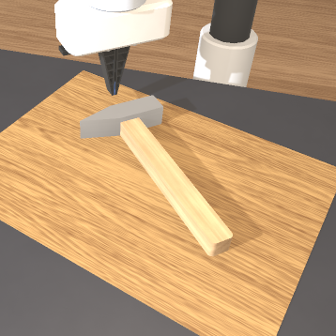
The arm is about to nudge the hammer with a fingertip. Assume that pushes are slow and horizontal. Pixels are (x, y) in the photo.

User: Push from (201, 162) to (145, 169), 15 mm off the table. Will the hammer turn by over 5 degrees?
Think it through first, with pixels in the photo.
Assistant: In the photo, it goes mostly left.
The center of mass is at (131, 123).
The push's line passes below the center of mass.
Pushing left, below the center of mass, turns it clockwise.
Answer: Yes.
